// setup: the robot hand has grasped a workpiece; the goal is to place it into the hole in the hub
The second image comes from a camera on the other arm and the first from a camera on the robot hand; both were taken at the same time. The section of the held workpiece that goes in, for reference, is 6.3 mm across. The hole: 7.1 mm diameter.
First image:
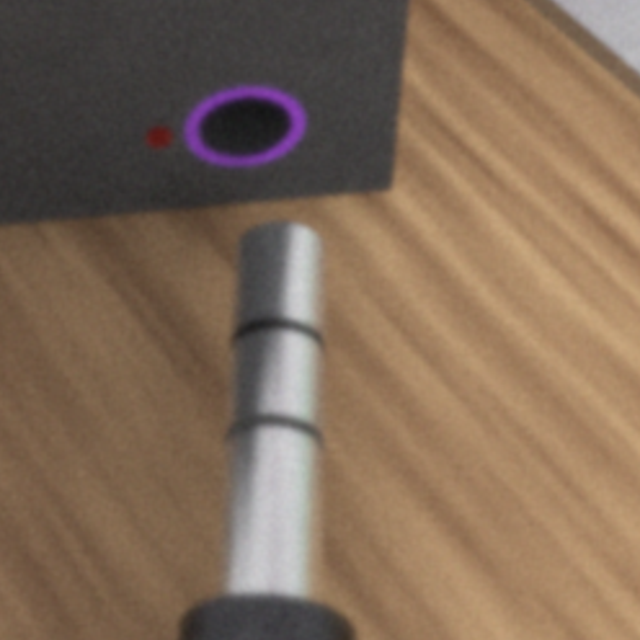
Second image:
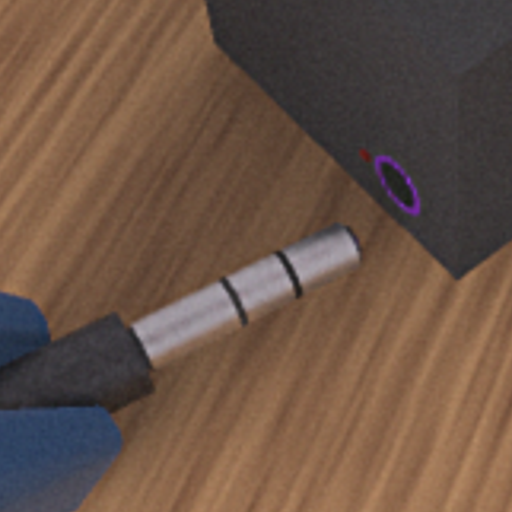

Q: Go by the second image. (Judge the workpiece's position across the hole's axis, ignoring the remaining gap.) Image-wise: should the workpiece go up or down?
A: Up
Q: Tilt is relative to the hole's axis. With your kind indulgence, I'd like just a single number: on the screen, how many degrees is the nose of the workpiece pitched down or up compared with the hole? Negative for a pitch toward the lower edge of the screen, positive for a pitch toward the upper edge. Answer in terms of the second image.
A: -8°
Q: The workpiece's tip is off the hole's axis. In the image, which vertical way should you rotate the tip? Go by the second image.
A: Up
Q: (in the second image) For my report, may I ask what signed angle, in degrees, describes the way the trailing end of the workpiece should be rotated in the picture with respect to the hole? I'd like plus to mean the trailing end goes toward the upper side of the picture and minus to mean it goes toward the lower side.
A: -8°
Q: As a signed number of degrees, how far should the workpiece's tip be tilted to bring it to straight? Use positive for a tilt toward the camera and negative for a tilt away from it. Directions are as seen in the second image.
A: -3°
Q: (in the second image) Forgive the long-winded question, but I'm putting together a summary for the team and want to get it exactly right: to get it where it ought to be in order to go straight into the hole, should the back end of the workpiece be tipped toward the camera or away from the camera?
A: Toward
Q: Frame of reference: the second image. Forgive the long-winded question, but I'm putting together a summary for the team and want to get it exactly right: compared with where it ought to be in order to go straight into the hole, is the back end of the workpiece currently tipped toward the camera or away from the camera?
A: Away
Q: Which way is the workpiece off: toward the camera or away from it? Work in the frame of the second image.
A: Away from the camera, 1.5 mm.
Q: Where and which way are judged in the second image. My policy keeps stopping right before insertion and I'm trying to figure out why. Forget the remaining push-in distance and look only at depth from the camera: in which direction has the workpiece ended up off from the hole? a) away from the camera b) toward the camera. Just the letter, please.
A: a
